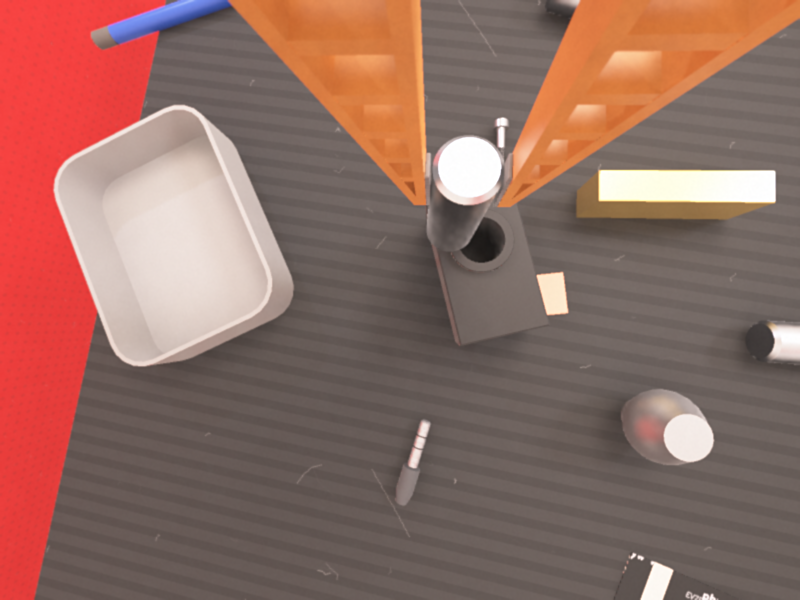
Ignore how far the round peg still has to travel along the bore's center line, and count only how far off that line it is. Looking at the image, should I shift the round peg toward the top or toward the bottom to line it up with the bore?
Shift it toward the bottom of the image.
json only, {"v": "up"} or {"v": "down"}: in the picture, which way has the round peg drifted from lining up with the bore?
{"v": "up"}
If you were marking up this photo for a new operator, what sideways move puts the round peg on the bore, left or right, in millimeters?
Right, 17.0 mm
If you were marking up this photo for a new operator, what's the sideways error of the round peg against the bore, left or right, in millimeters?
Left, 17.0 mm
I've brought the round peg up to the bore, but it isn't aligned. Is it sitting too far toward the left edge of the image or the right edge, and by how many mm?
The left edge, 17.0 mm
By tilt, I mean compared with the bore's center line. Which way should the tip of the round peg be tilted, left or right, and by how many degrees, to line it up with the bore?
Right, 3 degrees
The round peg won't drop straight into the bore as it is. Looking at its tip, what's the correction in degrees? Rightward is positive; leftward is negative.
+3°
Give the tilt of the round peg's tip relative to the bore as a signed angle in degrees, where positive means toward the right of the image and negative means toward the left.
-3°
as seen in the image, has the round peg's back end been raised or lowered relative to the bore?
it's been raised.
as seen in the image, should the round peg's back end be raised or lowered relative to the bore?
it should be lowered.
